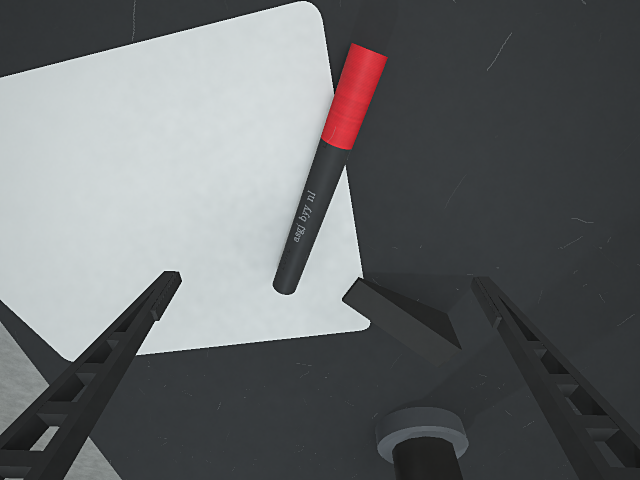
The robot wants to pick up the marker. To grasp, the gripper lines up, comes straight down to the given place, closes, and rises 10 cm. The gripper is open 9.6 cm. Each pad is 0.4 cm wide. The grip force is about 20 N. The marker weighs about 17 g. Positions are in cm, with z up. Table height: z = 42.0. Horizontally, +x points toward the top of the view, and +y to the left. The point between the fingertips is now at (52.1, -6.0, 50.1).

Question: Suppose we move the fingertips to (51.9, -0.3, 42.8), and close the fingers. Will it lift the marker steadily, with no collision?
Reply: No.

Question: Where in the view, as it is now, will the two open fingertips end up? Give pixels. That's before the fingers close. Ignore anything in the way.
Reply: (131, 187) and (308, 189)
